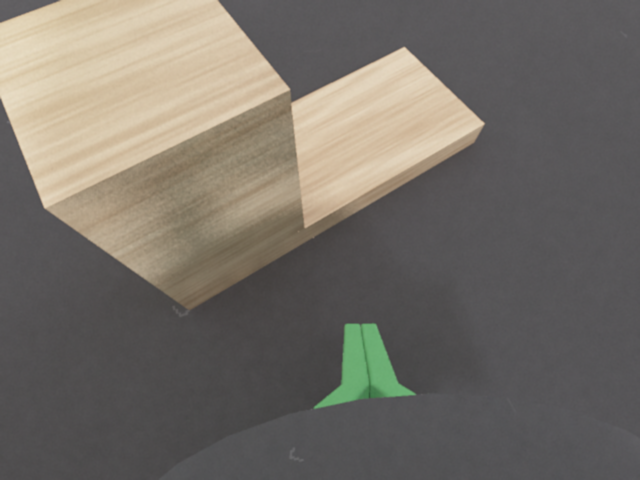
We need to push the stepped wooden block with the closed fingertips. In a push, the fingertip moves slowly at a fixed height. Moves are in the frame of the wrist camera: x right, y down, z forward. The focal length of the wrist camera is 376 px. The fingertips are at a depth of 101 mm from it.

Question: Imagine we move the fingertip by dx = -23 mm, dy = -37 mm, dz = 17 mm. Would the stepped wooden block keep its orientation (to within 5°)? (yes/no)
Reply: no

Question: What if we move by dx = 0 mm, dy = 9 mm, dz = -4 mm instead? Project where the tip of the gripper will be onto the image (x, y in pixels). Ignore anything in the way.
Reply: (361, 375)

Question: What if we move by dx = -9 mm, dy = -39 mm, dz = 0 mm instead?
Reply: (327, 194)

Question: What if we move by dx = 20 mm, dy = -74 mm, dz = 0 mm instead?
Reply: (435, 65)
